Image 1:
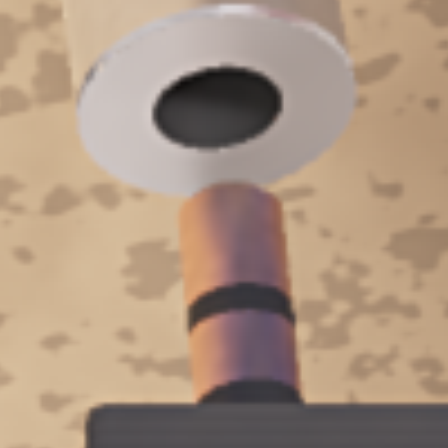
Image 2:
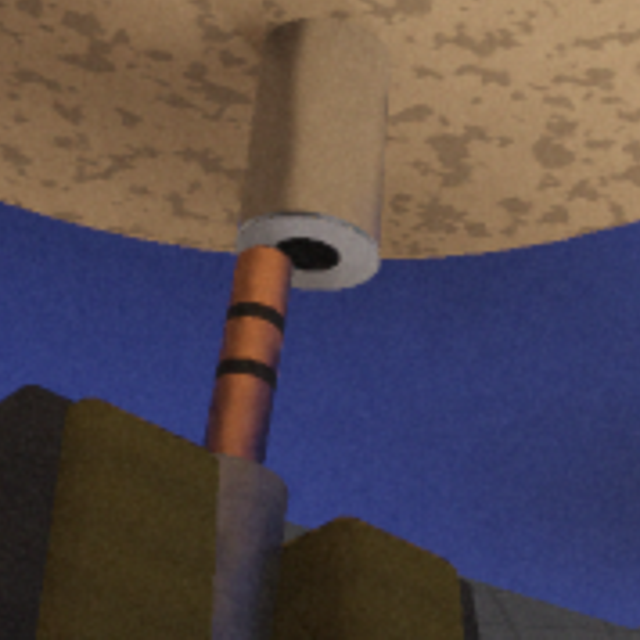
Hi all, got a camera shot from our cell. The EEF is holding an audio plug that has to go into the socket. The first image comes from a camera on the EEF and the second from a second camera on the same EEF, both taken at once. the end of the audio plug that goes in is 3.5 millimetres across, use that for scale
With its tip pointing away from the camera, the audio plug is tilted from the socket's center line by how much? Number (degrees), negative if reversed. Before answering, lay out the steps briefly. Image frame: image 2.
If it were straight, the audio plug would be seen about 62° from end-on
It's seen about 57° from end-on
Its tail end leans 62 - 57 = 5° nearer to the camera, so its tip points further from the camera
=> 5
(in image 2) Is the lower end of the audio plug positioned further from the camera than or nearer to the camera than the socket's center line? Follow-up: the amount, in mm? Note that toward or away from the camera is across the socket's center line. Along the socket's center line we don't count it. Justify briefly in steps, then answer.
Image 2: tip at (266,256), socket at (306,254)
Image 1: tip at (228,200), socket at (217,107)
Let g be the gap along the axis, d the offset away from image 2's camera, and s the offset to the right in image 2
s ≈ -2.5 mm
In image 2 it looks 0.4 mm out along the axis: 0.88 g + 0.47 d + 0.01 s = 0.4
In image 1 it looks -0.1 mm across the axis (right is positive): 0.83 d - 0.55 s = -0.1
Solving: g = 1.4 mm, d = -1.8 mm
=> nearer, 1.8 mm
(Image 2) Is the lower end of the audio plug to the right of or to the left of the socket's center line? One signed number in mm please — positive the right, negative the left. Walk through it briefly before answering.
Tip at (266,256), socket at (306,254)
Gap along the axis ≈ 1.5 mm
Pushed straight in, it lands at (268,234)
Its miss has a component of 39.8 px to the left
Scale that way ≈ 16.1 px/mm
Offset = 39.8 / 16.1 = 2.5 mm
=> -2.5
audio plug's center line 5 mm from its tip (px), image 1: (241,332)
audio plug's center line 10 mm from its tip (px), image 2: (240,412)
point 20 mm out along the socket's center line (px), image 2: (272,605)
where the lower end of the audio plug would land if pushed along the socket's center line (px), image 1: (223,165)
